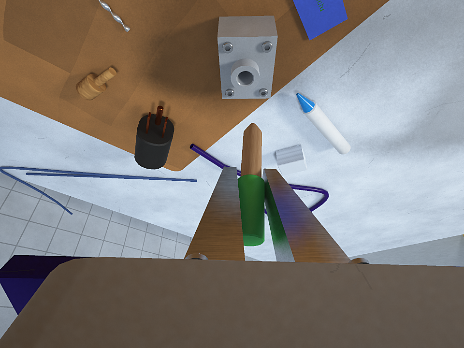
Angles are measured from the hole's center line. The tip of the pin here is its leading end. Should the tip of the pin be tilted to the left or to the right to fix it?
The tip should be tilted to the left.
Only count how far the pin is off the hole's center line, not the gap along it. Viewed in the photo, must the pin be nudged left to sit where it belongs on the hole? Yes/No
Yes
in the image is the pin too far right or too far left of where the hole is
too far right
